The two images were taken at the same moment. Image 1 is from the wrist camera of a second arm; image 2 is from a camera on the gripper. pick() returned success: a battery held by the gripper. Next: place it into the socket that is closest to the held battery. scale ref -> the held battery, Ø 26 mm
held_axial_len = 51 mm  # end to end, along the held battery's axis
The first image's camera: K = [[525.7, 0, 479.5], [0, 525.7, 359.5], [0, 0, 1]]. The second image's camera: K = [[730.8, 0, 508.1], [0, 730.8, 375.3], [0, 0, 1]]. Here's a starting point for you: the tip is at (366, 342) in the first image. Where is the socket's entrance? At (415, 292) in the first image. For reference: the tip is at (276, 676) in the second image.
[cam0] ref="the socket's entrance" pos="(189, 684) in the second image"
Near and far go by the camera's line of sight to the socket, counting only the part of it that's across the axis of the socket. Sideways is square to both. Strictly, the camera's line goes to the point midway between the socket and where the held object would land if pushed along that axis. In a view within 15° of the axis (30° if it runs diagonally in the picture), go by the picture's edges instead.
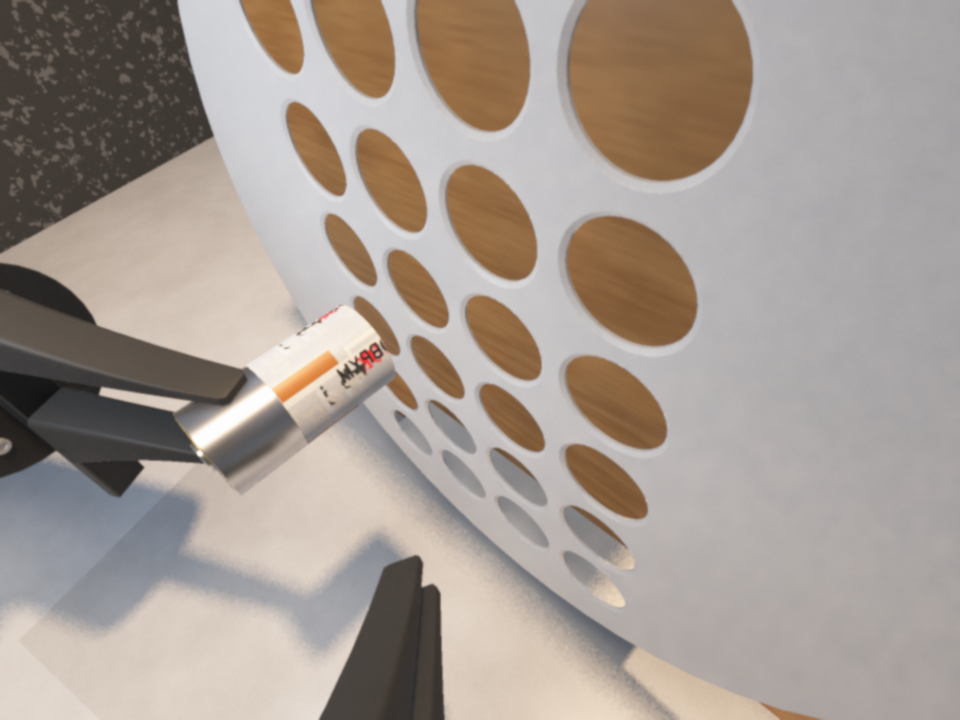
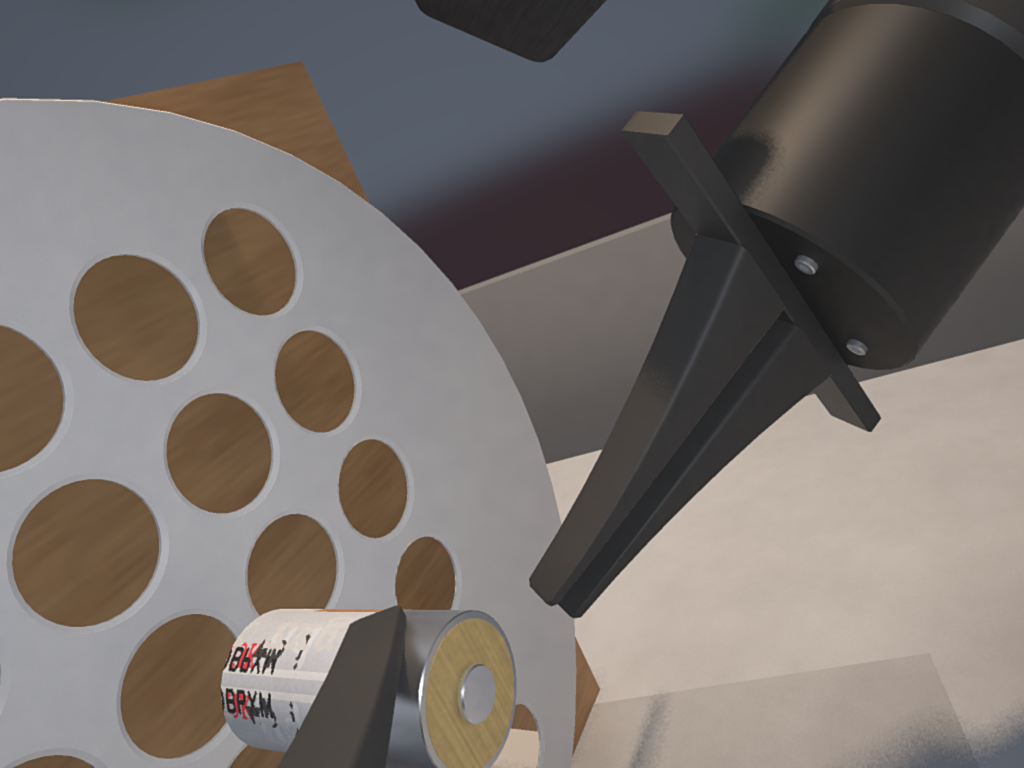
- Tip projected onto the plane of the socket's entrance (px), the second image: (208, 670)
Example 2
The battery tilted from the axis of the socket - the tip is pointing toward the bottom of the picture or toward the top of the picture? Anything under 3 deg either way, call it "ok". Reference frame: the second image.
ok
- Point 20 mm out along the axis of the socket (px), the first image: (364, 327)
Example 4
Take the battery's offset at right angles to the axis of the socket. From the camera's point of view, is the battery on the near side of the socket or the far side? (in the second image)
The far side.
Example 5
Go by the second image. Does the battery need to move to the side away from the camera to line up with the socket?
No
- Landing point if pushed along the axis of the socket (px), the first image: (425, 300)
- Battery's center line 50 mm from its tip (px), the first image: (206, 455)
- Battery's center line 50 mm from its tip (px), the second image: (473, 693)
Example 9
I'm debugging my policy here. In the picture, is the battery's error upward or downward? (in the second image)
Upward
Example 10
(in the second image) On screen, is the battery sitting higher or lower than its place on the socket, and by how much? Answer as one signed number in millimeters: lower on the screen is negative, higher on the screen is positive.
+3.1 mm
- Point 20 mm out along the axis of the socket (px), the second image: (248, 690)
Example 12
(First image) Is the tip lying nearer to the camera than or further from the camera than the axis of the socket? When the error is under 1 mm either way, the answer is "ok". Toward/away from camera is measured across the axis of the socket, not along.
Nearer
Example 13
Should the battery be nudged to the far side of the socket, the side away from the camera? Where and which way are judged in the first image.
Yes
